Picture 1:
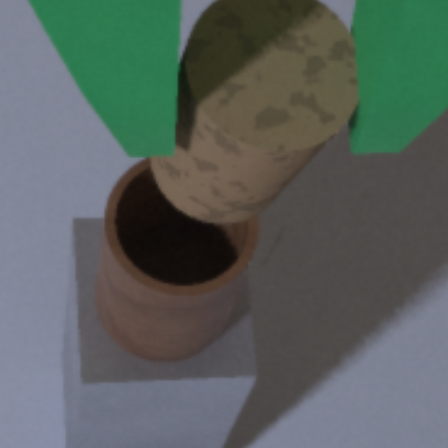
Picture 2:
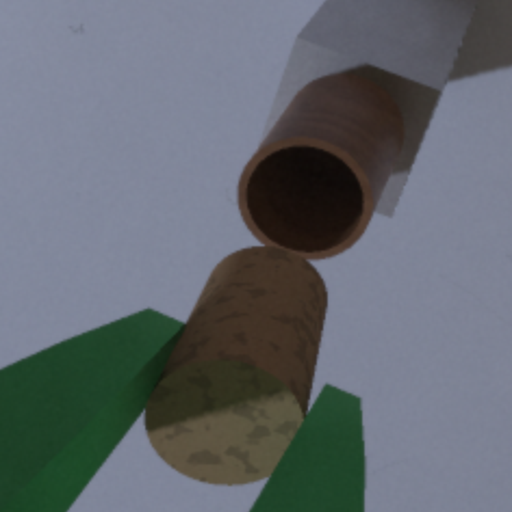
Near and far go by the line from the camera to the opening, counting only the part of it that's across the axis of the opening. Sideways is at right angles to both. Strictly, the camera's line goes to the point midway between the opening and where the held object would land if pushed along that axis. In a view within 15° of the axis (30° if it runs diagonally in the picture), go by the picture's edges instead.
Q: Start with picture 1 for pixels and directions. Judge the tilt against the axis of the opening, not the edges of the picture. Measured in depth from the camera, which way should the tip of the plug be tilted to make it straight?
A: Toward the camera
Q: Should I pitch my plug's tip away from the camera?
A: No.
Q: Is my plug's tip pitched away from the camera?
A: Yes.
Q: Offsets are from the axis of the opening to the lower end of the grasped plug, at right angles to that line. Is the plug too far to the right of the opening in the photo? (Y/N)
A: Y
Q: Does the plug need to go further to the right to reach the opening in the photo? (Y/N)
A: N
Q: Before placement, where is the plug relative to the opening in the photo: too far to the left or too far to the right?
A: It's too far to the right.
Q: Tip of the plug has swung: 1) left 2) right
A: 1
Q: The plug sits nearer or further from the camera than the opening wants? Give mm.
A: Nearer, 1.6 mm.
